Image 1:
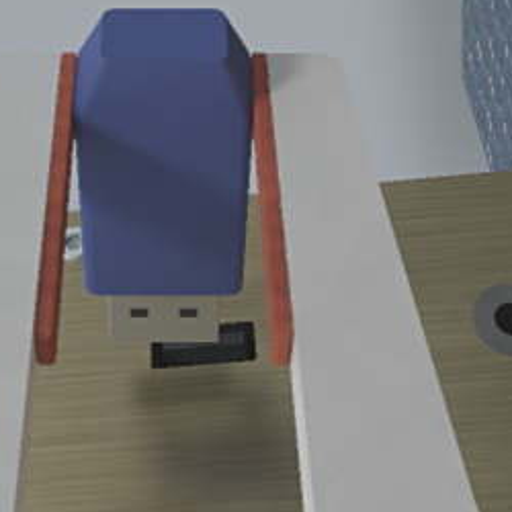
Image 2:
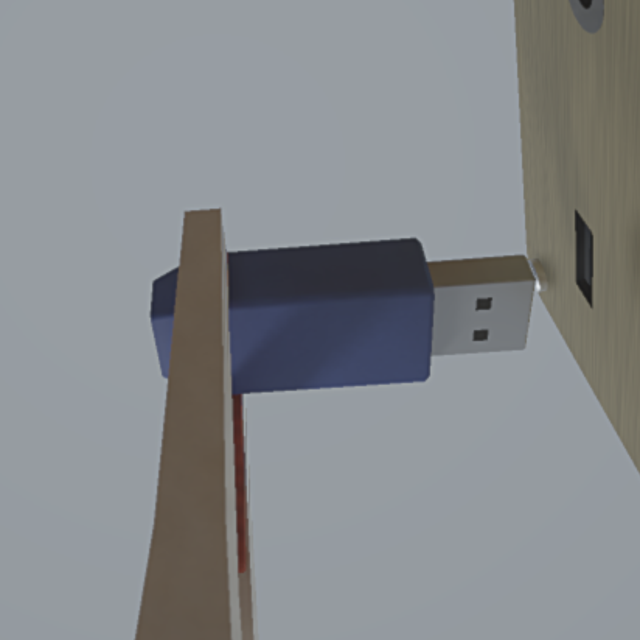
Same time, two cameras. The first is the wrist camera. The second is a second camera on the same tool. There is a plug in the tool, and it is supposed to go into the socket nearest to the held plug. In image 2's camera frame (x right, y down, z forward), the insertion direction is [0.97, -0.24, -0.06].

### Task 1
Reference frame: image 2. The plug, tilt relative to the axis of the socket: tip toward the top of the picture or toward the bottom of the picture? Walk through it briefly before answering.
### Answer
Tip at (525, 302)
30 mm back along its center line: (276, 320)
If it were straight, that would be at (283, 360)
The difference has a component of 40.1 px toward the top of the picture
At about 8.37 px/mm, that's 40.1 / 8.37 = 4.8 mm
Its back end leans asin(4.8 / 30) = 9° that way, so its tip points toward the bottom of the picture
Answer: down

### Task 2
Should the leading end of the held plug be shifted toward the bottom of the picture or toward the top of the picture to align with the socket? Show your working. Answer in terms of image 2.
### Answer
Tip at (525, 302), socket at (583, 259)
Gap along the axis ≈ 7.6 mm
Pushed straight in, it lands at (588, 287)
Its miss has a component of 28.4 px toward the bottom of the picture
Scale that way ≈ 8.64 px/mm
Offset = 28.4 / 8.64 = 3.3 mm
Answer: up

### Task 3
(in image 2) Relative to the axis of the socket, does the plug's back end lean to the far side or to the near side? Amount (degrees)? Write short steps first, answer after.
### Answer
If it were straight, the plug would be seen about 77° from end-on
It's seen about 75° from end-on
Its back end leans 77 - 75 = 2° to the near side, so its tip points to the far side
Answer: near side, 2 degrees

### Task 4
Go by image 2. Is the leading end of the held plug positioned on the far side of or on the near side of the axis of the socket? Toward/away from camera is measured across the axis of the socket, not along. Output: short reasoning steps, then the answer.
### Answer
Image 2: tip at (525, 302), socket at (583, 259)
Image 1: tip at (163, 324), socket at (202, 344)
Let g be the gap along the axis, d the offset away from image 2's camera, and s the offset downward in image 2
s ≈ 3.3 mm
In image 2 it looks 7.8 mm out along the axis: 0.96 g + 0.29 d = 7.8
In image 1 it looks -3.7 mm across the axis (right is positive): -0.6 d - 0.8 s = -3.7
Solving: g = 7.6 mm, d = 1.8 mm
Answer: far side
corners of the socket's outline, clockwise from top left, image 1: (150, 329), (254, 320), (257, 360), (150, 369)
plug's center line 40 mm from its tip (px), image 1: (163, 70)
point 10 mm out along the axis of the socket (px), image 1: (192, 301)
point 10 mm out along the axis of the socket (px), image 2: (500, 279)
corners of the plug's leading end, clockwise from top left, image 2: (525, 252), (536, 279), (525, 351), (515, 323)
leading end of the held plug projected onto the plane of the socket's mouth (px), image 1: (172, 357)
